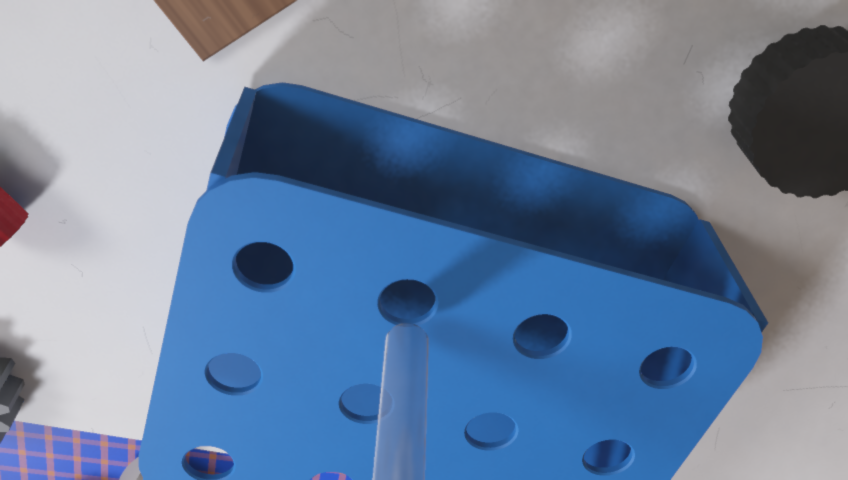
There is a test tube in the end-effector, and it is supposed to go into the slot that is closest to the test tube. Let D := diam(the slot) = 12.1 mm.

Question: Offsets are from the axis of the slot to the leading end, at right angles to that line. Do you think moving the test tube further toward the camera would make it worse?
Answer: No
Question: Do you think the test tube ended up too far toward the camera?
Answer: No
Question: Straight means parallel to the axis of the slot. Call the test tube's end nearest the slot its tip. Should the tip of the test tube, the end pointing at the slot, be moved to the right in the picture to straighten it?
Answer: No
